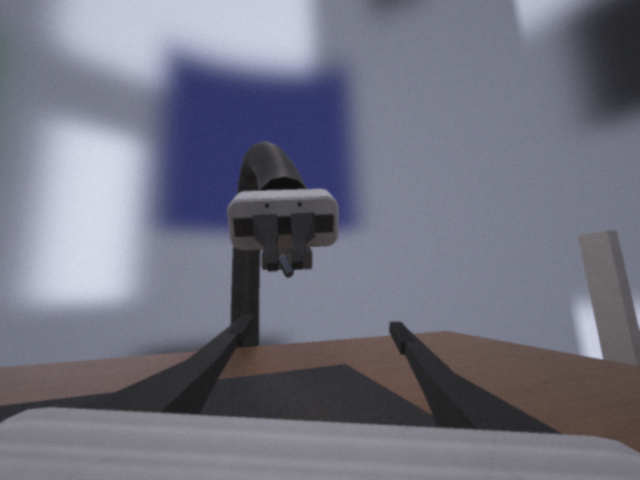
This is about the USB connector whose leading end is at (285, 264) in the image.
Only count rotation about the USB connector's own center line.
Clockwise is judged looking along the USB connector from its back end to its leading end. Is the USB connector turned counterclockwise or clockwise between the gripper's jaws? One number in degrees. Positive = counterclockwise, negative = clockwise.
-23
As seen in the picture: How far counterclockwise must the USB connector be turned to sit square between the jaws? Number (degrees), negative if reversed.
-23
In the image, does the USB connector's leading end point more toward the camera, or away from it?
Toward
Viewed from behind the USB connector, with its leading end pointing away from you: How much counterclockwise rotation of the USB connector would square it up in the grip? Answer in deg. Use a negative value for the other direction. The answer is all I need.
23
